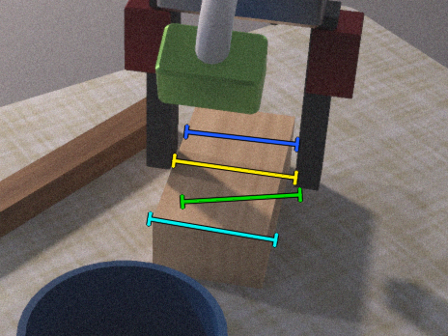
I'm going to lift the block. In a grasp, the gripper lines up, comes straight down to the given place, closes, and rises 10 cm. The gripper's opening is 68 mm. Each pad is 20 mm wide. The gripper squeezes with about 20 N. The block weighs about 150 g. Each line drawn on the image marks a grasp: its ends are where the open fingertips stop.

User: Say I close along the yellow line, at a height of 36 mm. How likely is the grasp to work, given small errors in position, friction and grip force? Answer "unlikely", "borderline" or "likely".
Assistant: unlikely
